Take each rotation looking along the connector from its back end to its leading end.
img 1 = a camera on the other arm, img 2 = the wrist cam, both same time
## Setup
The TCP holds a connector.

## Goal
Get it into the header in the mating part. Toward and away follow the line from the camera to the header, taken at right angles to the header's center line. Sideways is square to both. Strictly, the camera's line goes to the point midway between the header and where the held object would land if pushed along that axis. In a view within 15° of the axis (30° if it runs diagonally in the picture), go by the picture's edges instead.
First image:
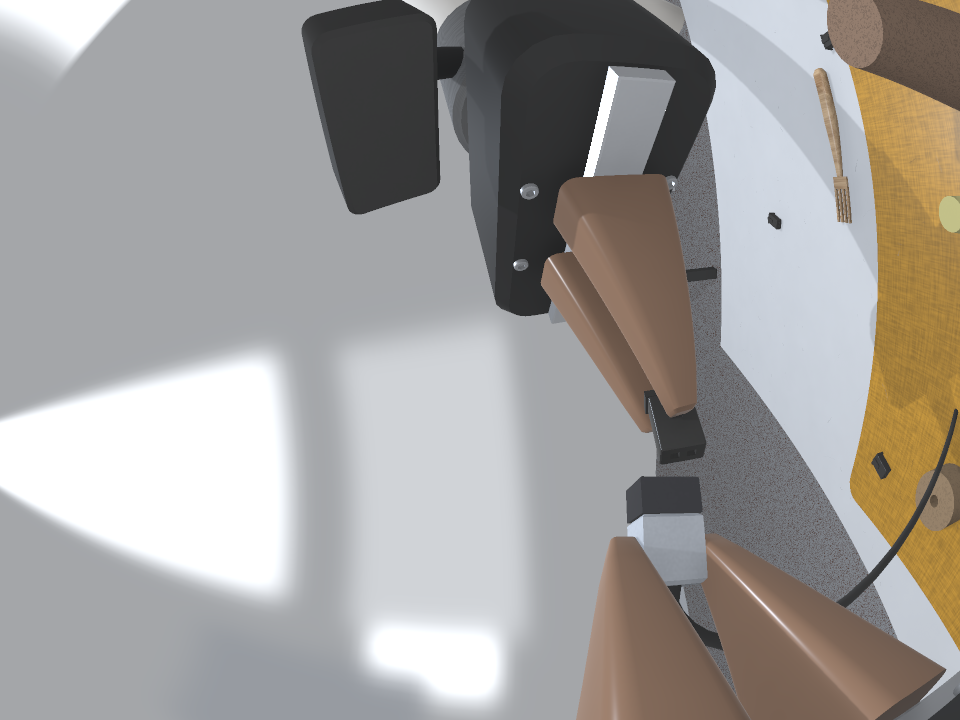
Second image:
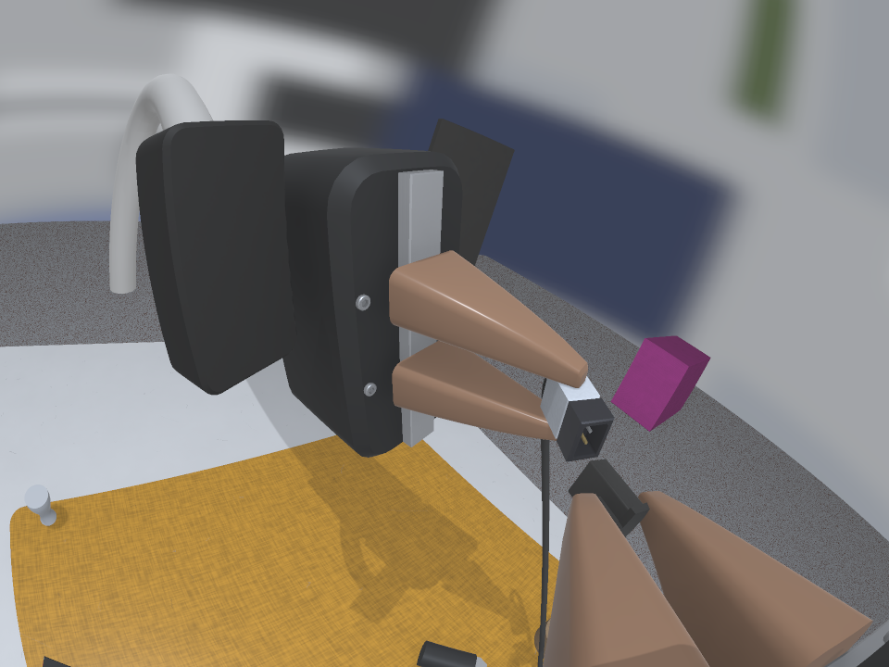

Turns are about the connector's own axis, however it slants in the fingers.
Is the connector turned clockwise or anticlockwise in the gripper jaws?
clockwise
